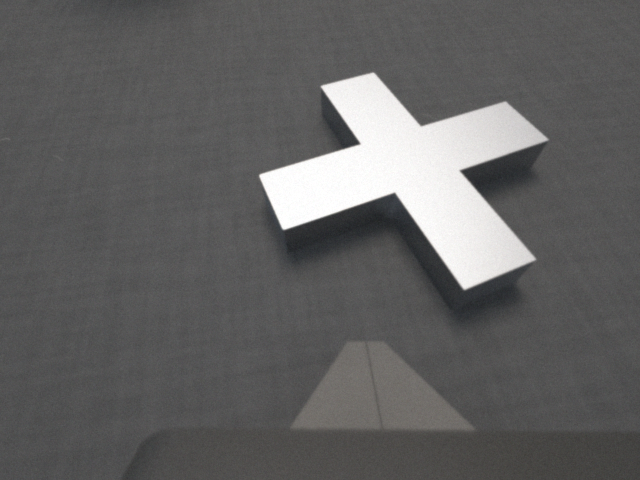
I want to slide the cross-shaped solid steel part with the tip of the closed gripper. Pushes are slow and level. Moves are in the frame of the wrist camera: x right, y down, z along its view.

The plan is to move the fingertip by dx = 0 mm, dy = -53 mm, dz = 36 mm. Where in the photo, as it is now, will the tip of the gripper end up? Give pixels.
(352, 176)

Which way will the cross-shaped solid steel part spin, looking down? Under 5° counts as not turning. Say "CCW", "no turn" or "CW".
CW

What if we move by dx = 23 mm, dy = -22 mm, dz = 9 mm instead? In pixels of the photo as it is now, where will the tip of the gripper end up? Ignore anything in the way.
(441, 270)

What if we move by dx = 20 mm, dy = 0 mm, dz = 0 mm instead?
(442, 359)

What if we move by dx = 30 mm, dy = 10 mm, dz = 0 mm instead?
(483, 400)
